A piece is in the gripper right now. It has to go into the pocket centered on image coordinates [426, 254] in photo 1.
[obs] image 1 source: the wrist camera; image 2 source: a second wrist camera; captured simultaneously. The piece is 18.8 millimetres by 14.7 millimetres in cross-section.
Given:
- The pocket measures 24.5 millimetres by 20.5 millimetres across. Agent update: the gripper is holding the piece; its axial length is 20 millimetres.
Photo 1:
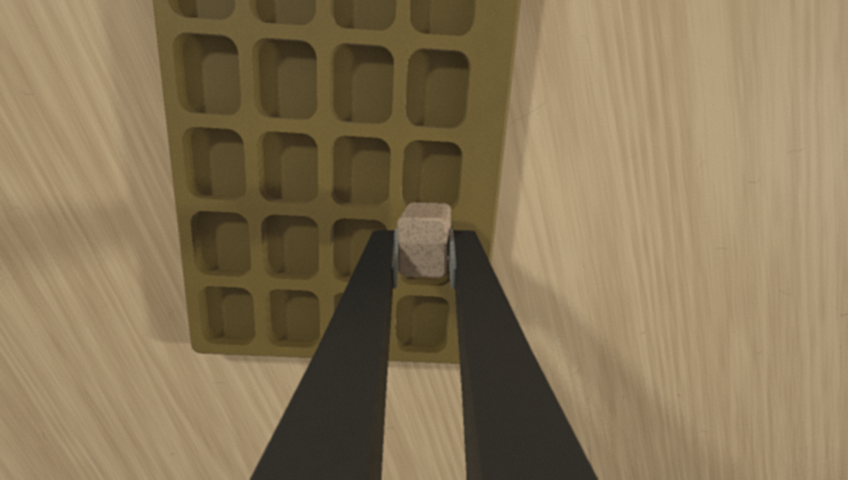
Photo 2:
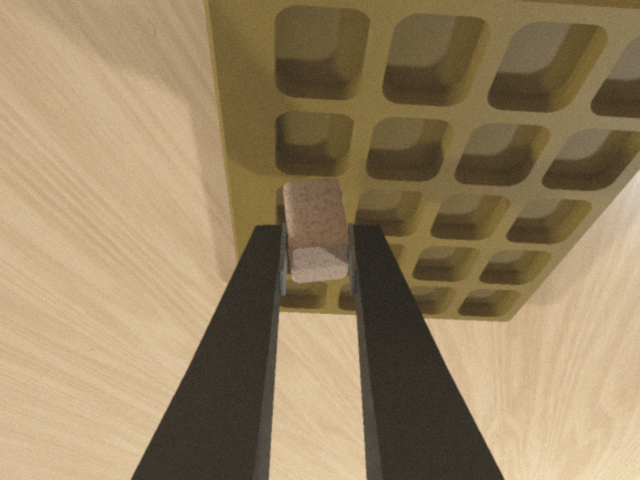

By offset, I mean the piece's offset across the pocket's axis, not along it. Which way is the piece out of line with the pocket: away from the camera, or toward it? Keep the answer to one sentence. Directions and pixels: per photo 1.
It is out of line toward the camera.
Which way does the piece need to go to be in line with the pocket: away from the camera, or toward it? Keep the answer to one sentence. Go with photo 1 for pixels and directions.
It needs to go away from the camera.
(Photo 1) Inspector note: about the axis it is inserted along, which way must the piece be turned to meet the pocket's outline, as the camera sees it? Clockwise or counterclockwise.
clockwise
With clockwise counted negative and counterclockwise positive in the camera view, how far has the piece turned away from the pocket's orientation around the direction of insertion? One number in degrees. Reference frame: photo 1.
+4°
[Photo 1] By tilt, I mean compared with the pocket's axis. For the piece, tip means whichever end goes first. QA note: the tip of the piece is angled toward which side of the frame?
Right
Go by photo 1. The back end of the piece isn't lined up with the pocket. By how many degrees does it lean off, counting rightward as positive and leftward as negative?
-8°
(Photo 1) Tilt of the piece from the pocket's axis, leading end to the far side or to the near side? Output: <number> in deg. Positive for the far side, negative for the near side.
1
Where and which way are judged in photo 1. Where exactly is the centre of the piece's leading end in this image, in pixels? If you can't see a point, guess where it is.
(428, 229)
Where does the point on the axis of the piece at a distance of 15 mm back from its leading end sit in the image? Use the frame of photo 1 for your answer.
(423, 243)
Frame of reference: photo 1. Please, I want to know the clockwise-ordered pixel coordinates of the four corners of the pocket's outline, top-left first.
(400, 221), (457, 224), (451, 286), (397, 284)
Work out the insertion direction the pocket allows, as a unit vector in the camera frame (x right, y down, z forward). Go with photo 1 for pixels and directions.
[-0.02, -0.31, 0.95]
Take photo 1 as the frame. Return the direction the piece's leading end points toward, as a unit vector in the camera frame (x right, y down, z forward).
[0.12, -0.30, 0.95]
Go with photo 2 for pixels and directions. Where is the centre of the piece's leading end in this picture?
(311, 199)
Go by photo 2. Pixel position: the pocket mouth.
(313, 146)
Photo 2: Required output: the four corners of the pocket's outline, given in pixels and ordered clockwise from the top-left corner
(274, 109), (358, 114), (348, 178), (275, 174)
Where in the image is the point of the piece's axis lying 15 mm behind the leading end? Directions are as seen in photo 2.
(317, 246)
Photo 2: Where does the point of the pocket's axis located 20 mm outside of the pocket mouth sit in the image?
(311, 208)
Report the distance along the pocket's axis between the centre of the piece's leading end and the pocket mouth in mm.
8.3 mm
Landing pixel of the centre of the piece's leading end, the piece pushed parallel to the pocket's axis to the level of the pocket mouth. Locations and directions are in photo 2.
(312, 175)
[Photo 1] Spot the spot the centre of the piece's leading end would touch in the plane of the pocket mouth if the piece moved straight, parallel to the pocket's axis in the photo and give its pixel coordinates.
(428, 222)
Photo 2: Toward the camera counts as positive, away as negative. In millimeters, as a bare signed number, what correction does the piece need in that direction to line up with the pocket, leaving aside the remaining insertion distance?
12.1
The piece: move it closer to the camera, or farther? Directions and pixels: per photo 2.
Closer
